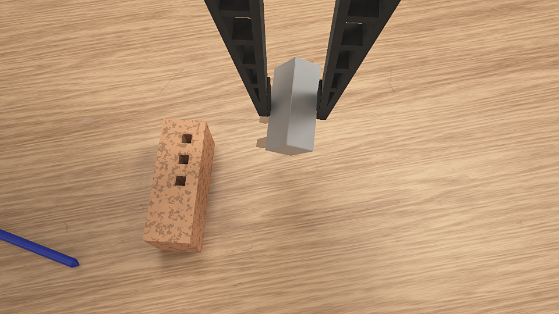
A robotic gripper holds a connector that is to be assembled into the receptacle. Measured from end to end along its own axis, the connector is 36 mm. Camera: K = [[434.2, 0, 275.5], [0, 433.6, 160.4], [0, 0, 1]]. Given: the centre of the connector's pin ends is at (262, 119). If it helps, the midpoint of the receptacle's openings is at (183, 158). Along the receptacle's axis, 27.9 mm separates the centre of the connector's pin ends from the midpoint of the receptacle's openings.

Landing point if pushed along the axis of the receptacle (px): (264, 141)
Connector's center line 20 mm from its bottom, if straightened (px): (261, 99)
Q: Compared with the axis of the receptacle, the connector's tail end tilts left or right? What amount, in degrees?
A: 24° right
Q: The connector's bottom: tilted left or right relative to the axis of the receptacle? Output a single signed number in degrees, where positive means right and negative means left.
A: -24
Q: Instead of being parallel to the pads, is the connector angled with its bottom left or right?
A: Left
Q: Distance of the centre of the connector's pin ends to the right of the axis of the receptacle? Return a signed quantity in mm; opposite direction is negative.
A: 44
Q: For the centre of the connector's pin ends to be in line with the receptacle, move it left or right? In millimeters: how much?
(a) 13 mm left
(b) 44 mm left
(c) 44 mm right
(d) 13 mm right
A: b
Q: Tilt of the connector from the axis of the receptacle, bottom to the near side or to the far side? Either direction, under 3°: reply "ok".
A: Far side
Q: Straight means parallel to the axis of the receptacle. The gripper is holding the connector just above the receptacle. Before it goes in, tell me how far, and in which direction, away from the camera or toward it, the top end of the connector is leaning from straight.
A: 23 degrees, toward the camera
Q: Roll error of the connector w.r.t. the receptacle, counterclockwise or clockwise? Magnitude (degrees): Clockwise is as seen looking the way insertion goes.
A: 0°
